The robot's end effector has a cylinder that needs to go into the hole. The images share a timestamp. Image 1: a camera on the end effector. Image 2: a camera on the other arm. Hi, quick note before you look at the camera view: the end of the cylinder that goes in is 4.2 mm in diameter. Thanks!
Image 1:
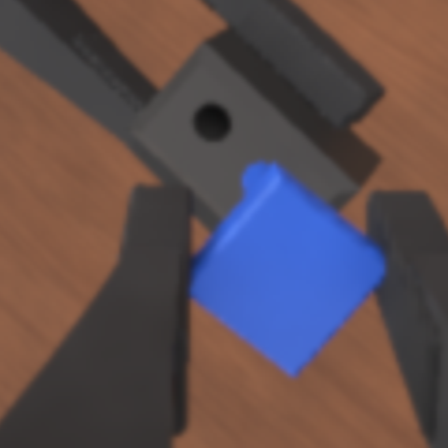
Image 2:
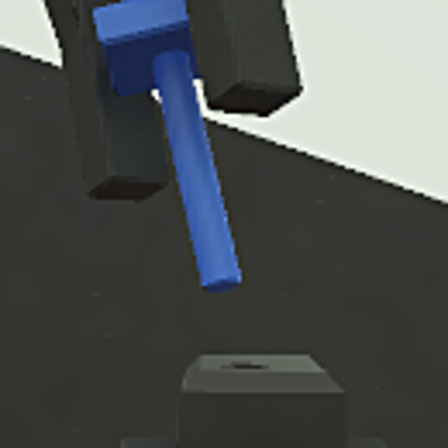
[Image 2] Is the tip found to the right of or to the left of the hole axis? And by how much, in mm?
2.3 mm left
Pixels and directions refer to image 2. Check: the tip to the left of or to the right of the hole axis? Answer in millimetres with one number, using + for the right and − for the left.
-2.3
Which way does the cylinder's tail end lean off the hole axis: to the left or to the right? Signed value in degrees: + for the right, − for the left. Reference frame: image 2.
-13
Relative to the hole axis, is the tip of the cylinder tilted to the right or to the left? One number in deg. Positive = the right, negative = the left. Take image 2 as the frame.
13
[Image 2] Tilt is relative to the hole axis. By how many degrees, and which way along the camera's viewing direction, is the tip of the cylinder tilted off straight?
16° toward the camera
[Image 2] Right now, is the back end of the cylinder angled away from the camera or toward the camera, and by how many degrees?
Away from the camera, 16 degrees
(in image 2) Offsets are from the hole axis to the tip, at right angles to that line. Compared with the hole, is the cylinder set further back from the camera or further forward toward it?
Further back
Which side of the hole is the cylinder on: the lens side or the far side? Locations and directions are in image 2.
the far side
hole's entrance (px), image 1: (212, 122)
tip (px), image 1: (260, 179)
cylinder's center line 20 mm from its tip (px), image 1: (276, 237)
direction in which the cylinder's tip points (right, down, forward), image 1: [-0.05, -0.21, 0.98]
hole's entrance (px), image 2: (244, 366)
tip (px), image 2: (222, 287)
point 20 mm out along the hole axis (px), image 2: (247, 163)
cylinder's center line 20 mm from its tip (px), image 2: (183, 116)
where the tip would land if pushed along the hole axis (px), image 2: (222, 359)
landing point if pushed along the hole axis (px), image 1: (278, 162)
